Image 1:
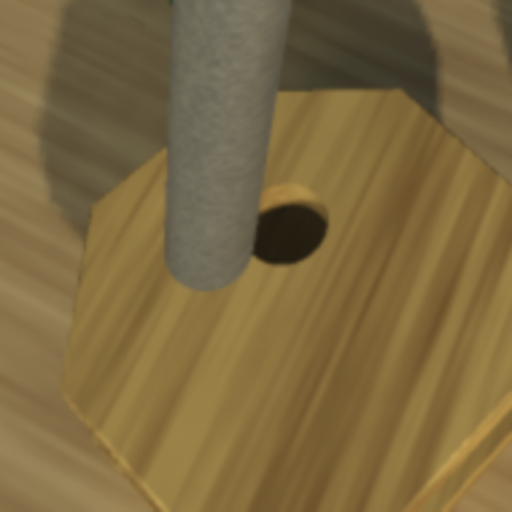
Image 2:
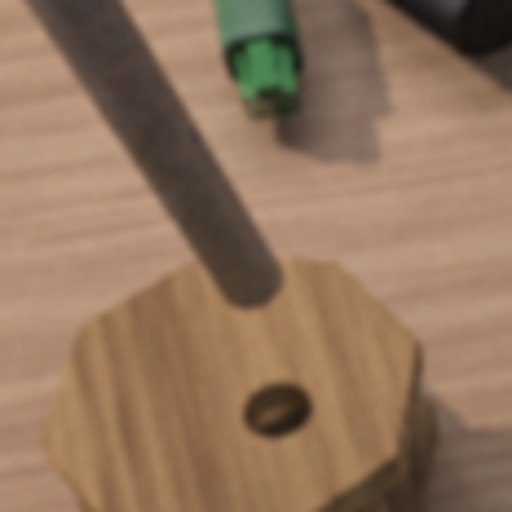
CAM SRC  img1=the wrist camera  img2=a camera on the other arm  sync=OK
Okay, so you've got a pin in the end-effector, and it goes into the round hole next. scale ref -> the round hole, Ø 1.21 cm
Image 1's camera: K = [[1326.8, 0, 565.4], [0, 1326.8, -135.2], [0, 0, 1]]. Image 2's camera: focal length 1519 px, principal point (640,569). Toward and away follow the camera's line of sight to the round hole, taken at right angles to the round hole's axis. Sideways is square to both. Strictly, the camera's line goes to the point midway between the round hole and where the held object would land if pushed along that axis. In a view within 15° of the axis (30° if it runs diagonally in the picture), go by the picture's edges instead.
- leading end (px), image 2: (253,283)
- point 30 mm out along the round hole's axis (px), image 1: (264,122)
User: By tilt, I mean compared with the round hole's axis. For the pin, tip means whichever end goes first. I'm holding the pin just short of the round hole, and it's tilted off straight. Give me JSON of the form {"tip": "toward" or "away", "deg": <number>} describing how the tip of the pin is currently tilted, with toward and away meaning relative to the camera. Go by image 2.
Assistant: {"tip": "away", "deg": 3}
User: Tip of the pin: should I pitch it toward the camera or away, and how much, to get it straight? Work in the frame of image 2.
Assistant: Toward, 3°
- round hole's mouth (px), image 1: (285,224)
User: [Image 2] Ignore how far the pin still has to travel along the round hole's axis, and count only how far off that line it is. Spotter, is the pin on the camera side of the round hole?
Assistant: No
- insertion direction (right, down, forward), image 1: [-0.08, 0.63, 0.78]
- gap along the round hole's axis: 17.4 mm
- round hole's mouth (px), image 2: (277,410)
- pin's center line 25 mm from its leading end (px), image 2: (190,184)
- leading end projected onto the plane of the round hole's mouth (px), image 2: (277,351)
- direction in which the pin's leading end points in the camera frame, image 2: [0.14, 0.42, 0.90]
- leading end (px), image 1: (208,249)
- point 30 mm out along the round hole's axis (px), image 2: (233,290)
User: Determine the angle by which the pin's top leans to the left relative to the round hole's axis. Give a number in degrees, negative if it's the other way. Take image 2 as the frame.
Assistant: 9
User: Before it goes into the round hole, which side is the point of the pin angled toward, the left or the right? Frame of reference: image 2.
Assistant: It's angled toward the right.
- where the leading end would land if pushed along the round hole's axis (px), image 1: (225,301)
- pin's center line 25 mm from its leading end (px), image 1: (217,158)
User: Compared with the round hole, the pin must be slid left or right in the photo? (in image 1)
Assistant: Right
